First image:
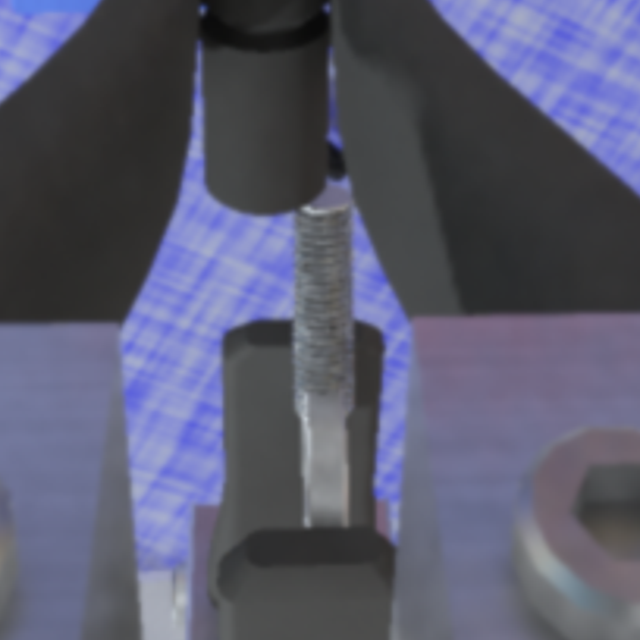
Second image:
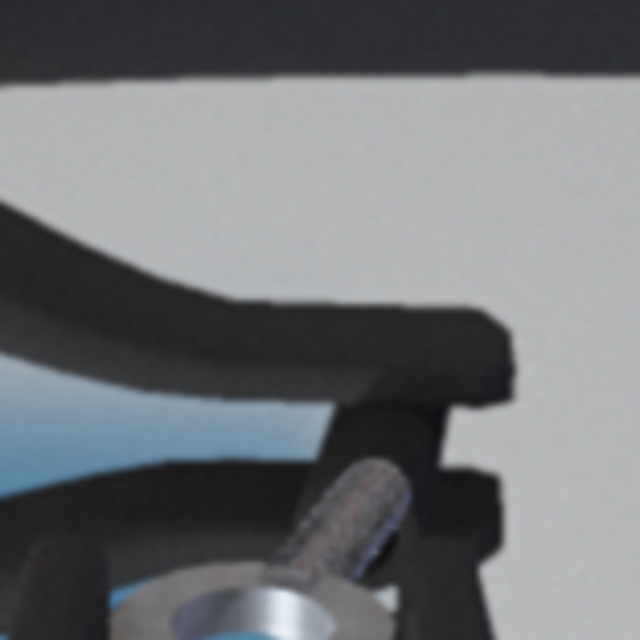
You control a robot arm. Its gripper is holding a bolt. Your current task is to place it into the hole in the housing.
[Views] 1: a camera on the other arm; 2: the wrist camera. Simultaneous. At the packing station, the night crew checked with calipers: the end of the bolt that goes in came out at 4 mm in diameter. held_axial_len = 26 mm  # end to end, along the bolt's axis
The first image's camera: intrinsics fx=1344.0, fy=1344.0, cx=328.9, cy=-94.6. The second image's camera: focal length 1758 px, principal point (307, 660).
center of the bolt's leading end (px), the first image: (323, 195)
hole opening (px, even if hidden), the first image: (266, 182)
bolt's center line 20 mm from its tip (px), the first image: (323, 470)
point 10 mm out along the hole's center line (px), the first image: (266, 308)
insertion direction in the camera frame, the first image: [0.02, -0.91, -0.41]
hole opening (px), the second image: (359, 536)
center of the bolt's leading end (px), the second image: (377, 491)
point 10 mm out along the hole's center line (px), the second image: (337, 615)
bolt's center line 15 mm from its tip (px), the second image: (285, 605)
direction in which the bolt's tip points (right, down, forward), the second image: [0.33, -0.44, 0.83]
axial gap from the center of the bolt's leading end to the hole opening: 1.9 mm
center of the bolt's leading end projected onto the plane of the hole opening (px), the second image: (380, 478)
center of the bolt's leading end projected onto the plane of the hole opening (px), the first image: (323, 171)
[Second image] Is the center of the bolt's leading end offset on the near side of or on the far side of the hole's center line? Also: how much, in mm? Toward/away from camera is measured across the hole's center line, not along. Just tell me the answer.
near side, 3.8 mm
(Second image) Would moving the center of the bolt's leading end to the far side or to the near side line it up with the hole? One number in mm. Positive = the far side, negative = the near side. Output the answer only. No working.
3.8
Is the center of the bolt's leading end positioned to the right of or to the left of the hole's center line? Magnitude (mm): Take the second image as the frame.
right, 0.3 mm
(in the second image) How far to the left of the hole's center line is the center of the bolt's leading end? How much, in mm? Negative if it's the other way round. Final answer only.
-0.3
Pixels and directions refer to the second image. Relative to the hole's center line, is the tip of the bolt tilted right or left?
right
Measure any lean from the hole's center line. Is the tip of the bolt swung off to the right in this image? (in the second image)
Yes.
